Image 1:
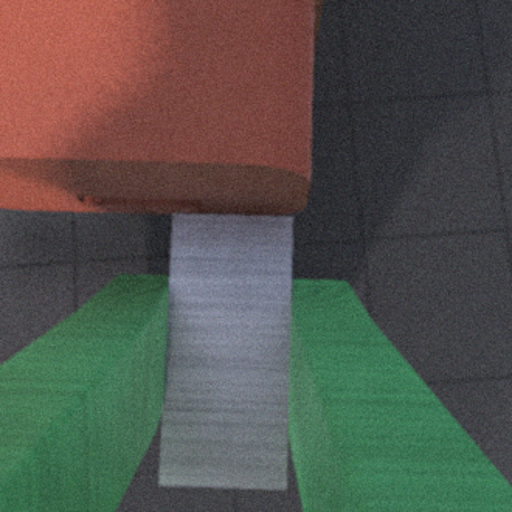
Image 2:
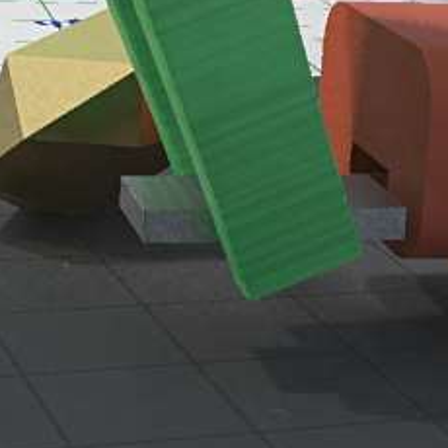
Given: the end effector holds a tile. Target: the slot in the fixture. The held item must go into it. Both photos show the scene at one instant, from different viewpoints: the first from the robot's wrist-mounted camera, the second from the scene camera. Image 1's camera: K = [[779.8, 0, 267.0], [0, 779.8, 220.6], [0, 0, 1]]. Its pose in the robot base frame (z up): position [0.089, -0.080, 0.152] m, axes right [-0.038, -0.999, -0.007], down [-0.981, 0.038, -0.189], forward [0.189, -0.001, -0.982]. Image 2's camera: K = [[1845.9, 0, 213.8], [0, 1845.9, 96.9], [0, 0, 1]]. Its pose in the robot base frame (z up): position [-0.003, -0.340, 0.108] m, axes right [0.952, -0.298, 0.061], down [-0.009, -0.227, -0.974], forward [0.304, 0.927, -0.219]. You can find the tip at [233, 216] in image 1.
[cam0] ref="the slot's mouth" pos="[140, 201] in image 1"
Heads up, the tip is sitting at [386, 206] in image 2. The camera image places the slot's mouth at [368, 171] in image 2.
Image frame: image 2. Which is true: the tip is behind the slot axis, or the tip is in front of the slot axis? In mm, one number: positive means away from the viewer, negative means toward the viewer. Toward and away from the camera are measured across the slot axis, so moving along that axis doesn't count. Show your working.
Image 2: tip at [386, 206], slot at [368, 171]
Image 1: tip at [233, 216], slot at [140, 201]
Let g be the gap along the axis, d the offset away from image 2's camera, and s the offset downward in image 2
s ≈ 5.7 mm
In image 2 it looks -2.9 mm out along the axis: 0.95 g + 0.32 d = -2.9
In image 1 it looks 15.2 mm across the axis (right is positive): -0.9 d + 0.44 s = 15.2
Solving: g = 1.7 mm, d = -14.1 mm
Final answer: -14.1
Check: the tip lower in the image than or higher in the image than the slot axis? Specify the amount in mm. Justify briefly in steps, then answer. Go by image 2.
Tip at [386, 206], slot at [368, 171]
Gap along the axis ≈ 1.7 mm
Pushed straight in, it lands at [396, 206]
Its miss has a component of 34.2 px toward the bottom of the picture
Scale that way ≈ 6.02 px/mm
Offset = 34.2 / 6.02 = 5.7 mm
Final answer: lower, 5.7 mm
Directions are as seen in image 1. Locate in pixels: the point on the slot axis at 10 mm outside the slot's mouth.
[137, 262]
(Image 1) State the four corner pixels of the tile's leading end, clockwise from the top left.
[172, 212], [292, 215], [292, 221], [176, 218]
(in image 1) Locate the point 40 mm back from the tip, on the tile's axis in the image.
[224, 470]
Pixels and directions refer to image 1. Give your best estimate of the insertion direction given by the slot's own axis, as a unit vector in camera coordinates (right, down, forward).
[0.03, -0.98, 0.19]
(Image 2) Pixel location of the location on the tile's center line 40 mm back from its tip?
[145, 208]
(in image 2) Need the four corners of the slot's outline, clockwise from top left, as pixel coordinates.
[351, 139], [389, 170], [386, 205], [349, 173]
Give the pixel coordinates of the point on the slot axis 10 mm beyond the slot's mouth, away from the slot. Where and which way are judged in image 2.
[312, 172]
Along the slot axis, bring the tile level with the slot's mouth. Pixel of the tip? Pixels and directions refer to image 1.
[234, 206]
